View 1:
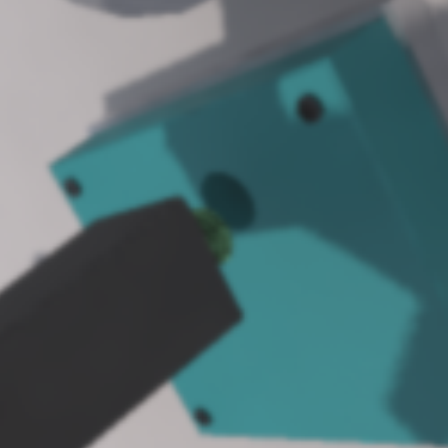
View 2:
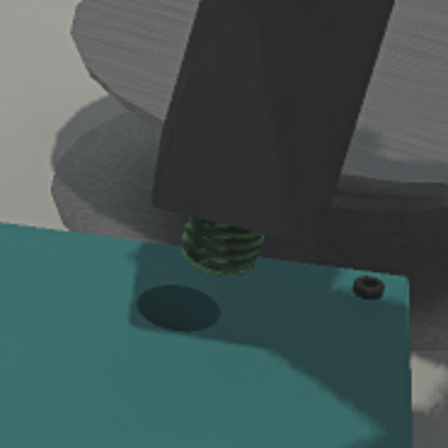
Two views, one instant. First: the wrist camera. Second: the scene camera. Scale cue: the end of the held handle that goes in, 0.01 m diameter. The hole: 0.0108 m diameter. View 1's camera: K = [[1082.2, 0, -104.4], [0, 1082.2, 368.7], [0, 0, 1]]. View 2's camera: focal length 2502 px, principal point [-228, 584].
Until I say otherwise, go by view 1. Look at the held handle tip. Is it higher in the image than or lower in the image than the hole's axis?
lower
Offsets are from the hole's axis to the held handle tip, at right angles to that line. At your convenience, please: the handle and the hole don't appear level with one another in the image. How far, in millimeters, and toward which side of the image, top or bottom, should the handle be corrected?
Toward the top, 2.3 mm
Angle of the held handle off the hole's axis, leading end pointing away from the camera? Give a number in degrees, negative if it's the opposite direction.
6
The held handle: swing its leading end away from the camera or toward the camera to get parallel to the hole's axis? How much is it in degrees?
toward, 6°
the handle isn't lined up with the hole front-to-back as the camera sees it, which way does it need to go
back, away from the camera
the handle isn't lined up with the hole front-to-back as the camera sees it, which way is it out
forward, toward the camera
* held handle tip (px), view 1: [207, 234]
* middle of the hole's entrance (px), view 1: [227, 201]
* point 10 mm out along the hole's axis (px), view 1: [185, 233]
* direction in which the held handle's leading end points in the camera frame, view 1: [0.73, -0.53, 0.43]
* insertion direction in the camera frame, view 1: [0.76, -0.56, 0.34]
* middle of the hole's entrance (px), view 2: [178, 308]
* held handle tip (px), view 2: [216, 257]
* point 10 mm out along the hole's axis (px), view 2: [190, 241]
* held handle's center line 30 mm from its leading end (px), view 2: [281, 42]
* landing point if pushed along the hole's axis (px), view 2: [205, 317]
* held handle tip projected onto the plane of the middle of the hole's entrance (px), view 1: [246, 204]
